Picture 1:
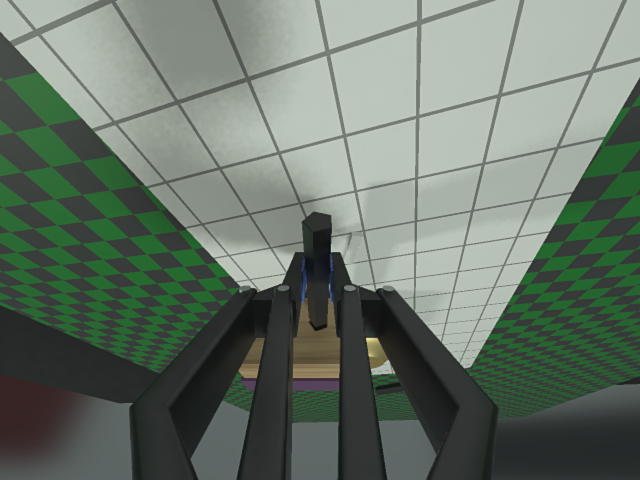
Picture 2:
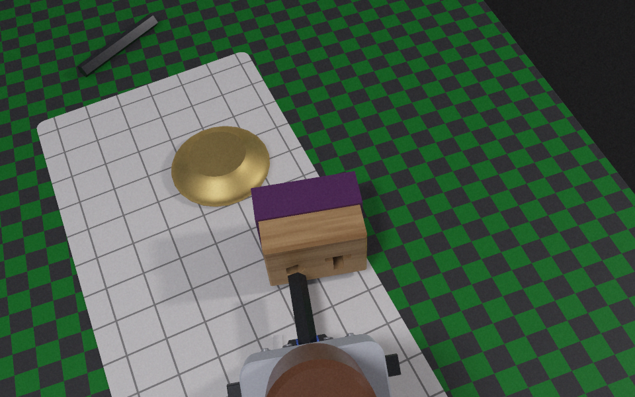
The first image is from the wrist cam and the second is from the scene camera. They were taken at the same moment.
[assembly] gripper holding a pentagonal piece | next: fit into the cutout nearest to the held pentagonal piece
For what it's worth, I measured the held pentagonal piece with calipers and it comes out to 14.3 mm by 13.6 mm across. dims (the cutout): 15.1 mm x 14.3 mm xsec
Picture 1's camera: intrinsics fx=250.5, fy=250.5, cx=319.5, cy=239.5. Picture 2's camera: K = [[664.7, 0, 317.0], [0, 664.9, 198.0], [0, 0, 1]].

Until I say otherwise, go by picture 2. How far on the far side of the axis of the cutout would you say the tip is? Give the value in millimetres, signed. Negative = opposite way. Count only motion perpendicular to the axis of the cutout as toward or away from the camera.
0.0

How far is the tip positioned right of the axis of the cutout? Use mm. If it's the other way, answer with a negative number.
-0.1

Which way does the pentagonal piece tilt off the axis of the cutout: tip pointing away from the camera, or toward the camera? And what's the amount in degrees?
0 deg
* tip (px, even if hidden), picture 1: [318, 317]
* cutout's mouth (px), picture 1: [318, 321]
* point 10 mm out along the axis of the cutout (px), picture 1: [318, 315]
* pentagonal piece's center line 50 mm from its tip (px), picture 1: [318, 280]
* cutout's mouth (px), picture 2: [295, 270]
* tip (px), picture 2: [295, 276]
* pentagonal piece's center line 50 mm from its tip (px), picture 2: [306, 338]
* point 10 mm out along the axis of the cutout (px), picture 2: [296, 281]
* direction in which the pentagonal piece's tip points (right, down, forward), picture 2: [-0.17, -0.81, 0.56]
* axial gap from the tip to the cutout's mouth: 5.7 mm
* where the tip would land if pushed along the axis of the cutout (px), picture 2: [294, 270]
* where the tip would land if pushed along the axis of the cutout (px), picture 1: [318, 321]
